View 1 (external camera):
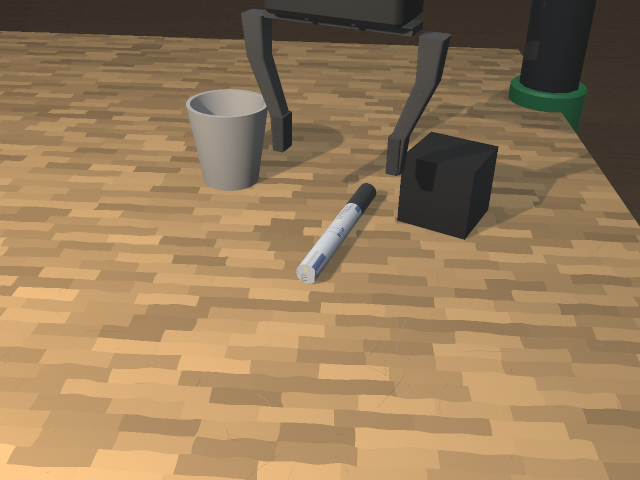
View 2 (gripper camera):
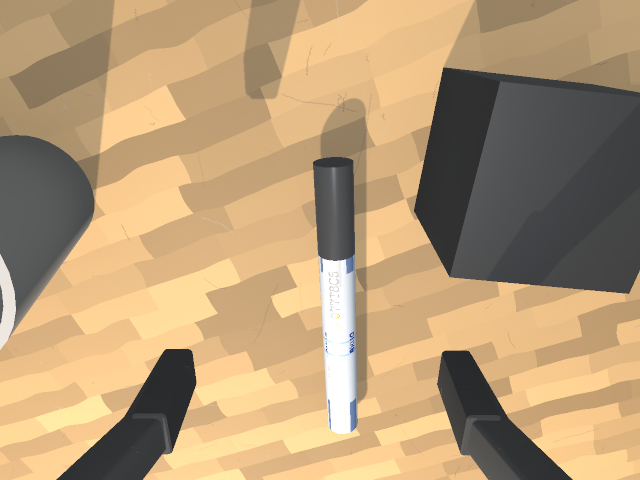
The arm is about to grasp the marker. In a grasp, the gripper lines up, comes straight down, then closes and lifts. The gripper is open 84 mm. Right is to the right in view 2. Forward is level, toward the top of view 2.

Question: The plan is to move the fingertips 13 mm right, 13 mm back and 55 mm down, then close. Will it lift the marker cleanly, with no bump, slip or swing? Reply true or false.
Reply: true

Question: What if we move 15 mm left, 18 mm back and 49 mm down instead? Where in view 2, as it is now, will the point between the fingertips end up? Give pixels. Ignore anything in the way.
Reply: (285, 326)

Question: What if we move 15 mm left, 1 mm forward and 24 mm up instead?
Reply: (266, 421)

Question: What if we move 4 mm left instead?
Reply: (305, 367)

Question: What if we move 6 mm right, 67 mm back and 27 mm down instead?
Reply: (331, 442)

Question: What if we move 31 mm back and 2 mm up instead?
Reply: (317, 437)

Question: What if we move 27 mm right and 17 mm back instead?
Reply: (391, 404)

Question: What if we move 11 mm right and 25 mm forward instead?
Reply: (349, 307)
